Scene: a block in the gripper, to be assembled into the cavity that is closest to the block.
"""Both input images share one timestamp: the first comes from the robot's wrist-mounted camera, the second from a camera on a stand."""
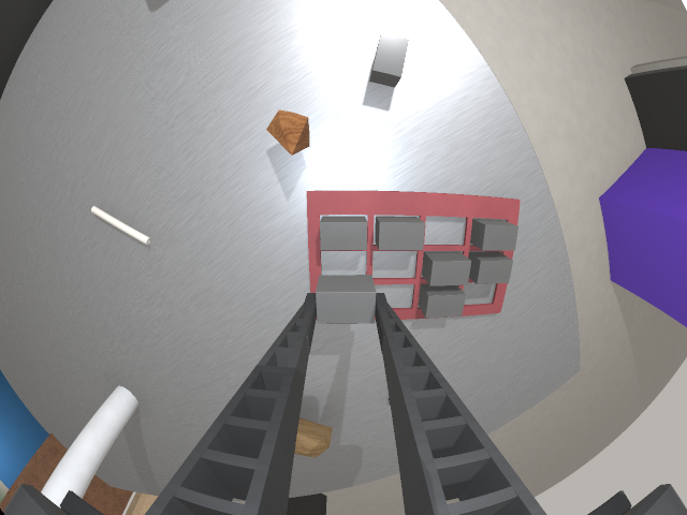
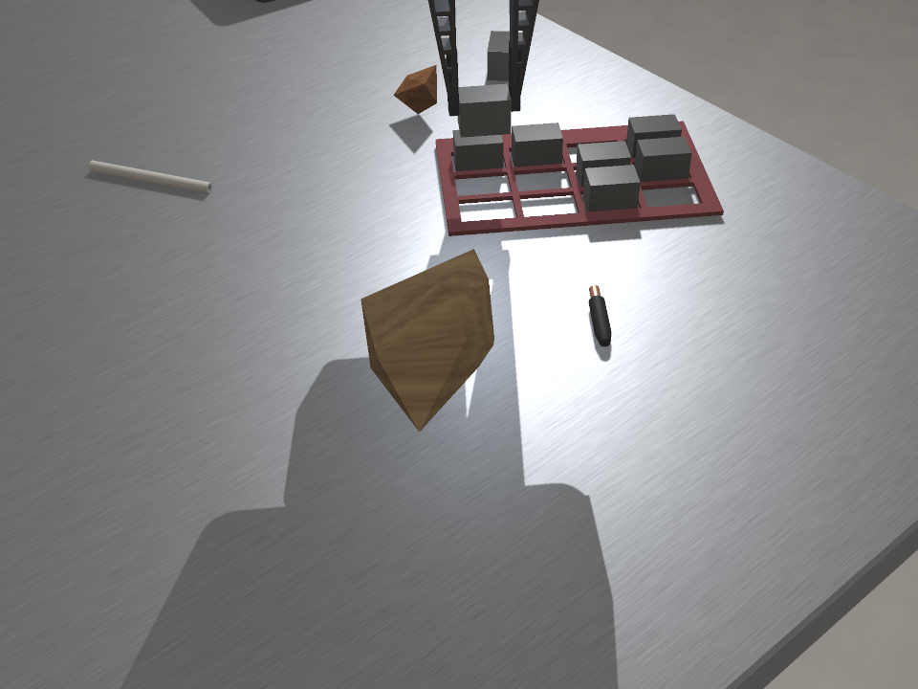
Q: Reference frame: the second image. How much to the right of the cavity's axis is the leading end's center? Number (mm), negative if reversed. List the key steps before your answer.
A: Leading end at (484,127), cavity at (482,183)
Gap along the axis ≈ 38.6 mm
Pushed straight in, it lands at (484,183)
Its miss has a component of 2.0 px to the right
Scale that way ≈ 1.69 px/mm
Offset = 2.0 / 1.69 = 1.2 mm
So: 1.2
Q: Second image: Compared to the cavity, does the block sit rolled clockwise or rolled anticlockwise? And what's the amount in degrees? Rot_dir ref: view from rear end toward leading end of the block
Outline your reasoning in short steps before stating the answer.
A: Across its leading end, its midline runs from (459,129) to (509,125)
Matched to the cavity, that would run from (459,129) to (509,125)
So it's rolled about 0°
So: 0°
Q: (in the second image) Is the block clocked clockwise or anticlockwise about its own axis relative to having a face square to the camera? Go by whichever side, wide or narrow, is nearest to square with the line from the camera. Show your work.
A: Across its leading end, its midline runs from (459,129) to (509,125)
Square to the camera, that would run from (459,127) to (509,127)
So it's rolled about 6° anticlockwise
So: anticlockwise
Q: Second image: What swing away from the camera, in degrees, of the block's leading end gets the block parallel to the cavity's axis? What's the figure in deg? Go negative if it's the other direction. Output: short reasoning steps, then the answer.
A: If it were straight, the block would be seen about 58° from end-on
It's seen about 58° from end-on
Its rear end leans 58 - 58 = 0°
So: 0
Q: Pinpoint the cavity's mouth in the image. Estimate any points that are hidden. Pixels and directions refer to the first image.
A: (343,265)
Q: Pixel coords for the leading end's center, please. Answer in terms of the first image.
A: (345,289)
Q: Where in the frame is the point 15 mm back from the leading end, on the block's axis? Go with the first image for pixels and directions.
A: (345,302)
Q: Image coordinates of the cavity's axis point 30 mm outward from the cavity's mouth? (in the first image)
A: (343,283)
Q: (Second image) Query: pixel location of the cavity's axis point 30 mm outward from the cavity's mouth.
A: (482,140)
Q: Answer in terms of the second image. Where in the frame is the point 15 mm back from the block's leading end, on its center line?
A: (483,104)
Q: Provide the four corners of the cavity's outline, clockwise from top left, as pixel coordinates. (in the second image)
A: (454,175), (507,171), (511,191), (457,196)
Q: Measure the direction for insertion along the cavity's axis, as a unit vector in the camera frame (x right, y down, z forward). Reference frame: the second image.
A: [0.03, 0.73, 0.69]
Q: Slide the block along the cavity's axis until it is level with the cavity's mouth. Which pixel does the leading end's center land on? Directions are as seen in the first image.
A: (345,265)
